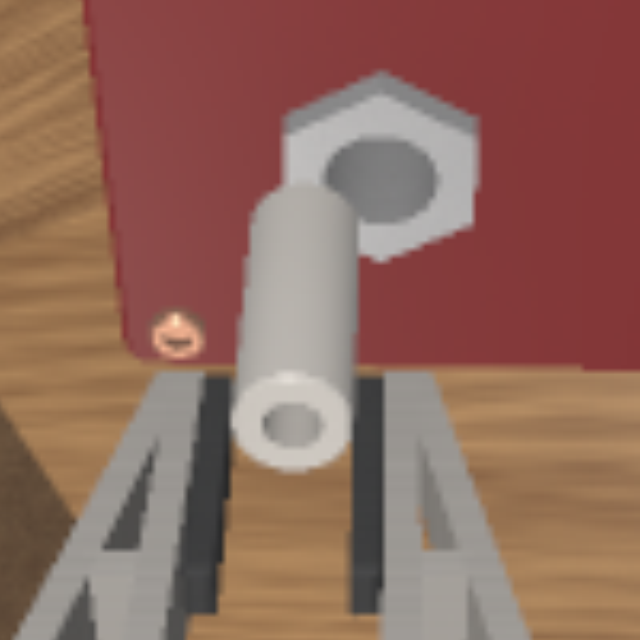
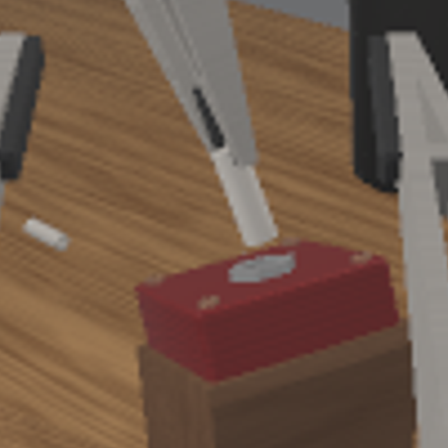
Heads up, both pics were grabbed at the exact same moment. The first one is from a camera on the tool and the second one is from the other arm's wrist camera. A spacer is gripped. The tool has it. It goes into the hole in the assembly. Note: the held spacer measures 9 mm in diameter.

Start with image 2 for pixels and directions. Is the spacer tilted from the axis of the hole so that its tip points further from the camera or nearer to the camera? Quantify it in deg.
further, 3°
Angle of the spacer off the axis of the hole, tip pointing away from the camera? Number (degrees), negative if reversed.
3
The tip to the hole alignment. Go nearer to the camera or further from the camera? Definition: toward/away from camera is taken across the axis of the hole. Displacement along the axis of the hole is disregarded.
further
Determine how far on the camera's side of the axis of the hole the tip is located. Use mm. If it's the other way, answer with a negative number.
6.1
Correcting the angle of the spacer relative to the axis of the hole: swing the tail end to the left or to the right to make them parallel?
right
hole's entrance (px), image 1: [380, 181]
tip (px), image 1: [305, 229]
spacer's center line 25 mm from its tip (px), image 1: [293, 415]
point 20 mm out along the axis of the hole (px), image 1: [377, 345]
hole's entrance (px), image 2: [261, 263]
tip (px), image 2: [261, 240]
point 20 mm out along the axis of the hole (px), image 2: [245, 191]
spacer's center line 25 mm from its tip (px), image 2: [228, 152]
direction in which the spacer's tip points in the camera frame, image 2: [0.34, 0.93, 0.10]
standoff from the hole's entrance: 7.2 mm
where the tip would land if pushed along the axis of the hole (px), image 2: [267, 266]
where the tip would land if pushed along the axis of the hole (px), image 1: [308, 173]
